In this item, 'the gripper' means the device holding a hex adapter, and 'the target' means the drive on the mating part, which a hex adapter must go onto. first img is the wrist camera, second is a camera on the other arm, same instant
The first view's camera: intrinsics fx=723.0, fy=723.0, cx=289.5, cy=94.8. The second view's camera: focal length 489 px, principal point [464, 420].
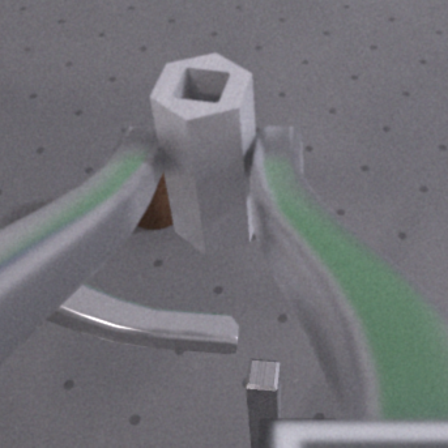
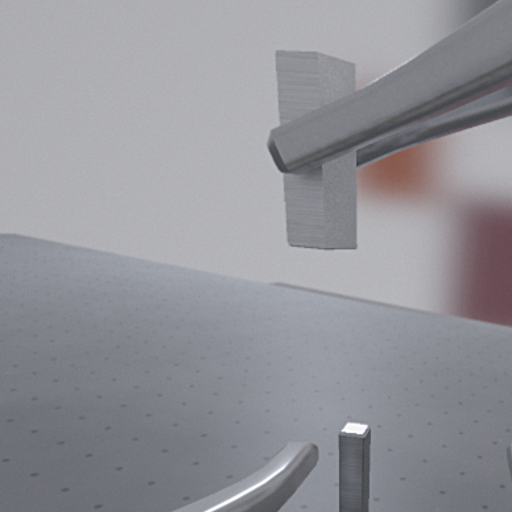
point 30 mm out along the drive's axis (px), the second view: [356, 304]
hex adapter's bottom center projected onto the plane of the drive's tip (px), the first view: [232, 346]
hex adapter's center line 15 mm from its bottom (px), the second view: [318, 160]

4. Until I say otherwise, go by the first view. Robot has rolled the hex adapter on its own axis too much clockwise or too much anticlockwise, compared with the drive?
clockwise

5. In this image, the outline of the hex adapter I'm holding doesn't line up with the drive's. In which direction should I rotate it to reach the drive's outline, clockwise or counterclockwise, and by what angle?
Counterclockwise, 6°.
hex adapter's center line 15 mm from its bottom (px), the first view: [210, 158]
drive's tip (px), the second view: [355, 428]
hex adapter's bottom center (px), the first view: [218, 221]
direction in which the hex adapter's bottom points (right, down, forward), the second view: [-0.08, 0.91, 0.40]
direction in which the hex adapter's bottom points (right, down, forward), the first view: [0.01, 0.75, 0.66]
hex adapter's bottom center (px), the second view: [321, 246]

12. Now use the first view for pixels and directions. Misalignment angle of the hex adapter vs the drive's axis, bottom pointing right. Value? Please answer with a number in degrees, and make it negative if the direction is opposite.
0

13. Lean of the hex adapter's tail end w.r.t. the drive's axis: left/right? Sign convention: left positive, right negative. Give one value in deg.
0
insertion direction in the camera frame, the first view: [0.00, 0.74, 0.68]
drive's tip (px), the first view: [262, 372]
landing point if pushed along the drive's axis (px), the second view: [325, 437]
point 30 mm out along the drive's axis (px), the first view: [258, 290]

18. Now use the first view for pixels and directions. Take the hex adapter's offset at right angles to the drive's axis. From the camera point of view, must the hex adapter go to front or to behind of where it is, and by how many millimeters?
To front, 6.4 mm

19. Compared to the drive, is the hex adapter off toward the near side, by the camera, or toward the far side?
Toward the far side, 6.4 mm.

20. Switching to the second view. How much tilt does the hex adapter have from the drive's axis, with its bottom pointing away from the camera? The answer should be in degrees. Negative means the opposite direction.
0
